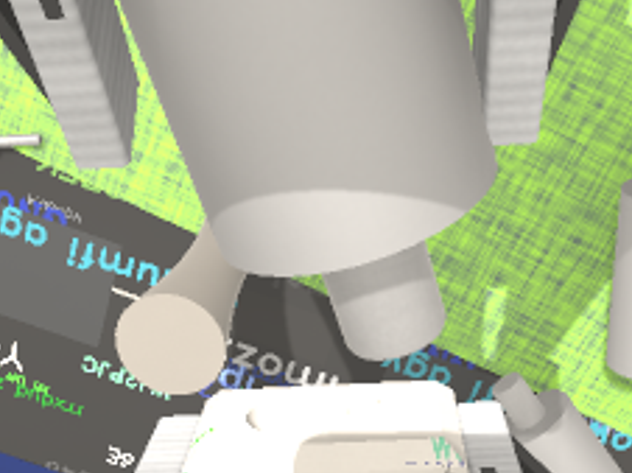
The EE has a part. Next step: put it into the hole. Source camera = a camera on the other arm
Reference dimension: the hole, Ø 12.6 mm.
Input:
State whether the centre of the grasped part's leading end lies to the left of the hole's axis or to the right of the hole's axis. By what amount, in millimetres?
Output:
right, 12 mm
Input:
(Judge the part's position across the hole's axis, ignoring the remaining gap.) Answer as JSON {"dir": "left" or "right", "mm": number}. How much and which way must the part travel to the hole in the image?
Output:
{"dir": "left", "mm": 12}
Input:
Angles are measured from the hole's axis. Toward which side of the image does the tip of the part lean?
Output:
Right
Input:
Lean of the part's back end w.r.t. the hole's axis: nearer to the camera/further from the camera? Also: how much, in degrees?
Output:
nearer, 11.3 degrees
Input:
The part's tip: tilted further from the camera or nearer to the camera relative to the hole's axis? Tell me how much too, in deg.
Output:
further, 11.3 degrees
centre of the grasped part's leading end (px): [396, 331]
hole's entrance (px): [297, 413]
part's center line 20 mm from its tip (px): [348, 178]
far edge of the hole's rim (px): [298, 394]
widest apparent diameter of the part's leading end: 99 px
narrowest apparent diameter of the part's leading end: 50 px
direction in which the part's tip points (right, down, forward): [0.29, 0.78, 0.55]
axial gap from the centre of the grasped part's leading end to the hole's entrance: 10 mm
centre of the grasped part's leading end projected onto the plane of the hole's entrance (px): [399, 405]
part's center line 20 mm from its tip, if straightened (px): [389, 160]
